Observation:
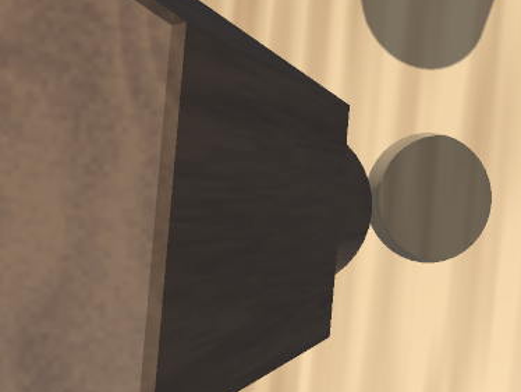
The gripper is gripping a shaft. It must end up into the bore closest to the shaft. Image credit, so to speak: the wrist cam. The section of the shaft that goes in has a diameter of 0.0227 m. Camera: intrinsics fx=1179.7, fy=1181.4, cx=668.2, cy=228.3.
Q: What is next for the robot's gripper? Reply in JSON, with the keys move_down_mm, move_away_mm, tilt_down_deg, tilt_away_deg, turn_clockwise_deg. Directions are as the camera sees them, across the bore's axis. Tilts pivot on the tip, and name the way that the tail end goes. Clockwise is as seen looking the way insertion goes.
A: {"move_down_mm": -1.6, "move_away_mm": -3.1, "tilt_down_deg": 0, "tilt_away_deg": 12, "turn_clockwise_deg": 0}
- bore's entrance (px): [427, 197]
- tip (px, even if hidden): [286, 204]
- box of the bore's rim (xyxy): [365, 132, 491, 262]
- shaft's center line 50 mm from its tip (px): [164, 203]
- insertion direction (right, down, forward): [0.10, -0.01, 0.99]
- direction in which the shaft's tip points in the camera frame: [-0.10, -0.02, 0.99]
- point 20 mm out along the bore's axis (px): [389, 196]
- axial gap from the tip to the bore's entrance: 51.6 mm
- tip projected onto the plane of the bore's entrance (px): [410, 206]
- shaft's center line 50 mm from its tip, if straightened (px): [52, 200]
